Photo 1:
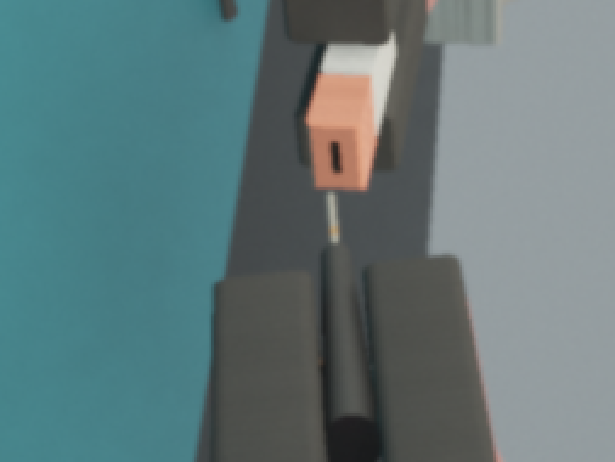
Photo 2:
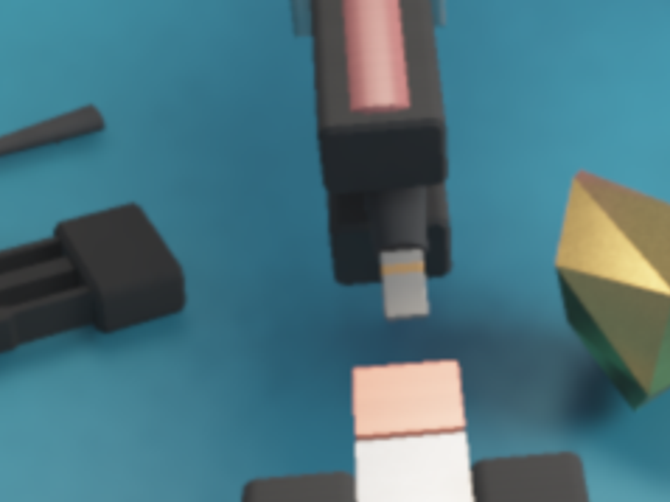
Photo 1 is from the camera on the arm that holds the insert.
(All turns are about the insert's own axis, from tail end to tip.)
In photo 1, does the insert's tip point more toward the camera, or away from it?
away

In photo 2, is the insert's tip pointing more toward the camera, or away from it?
toward
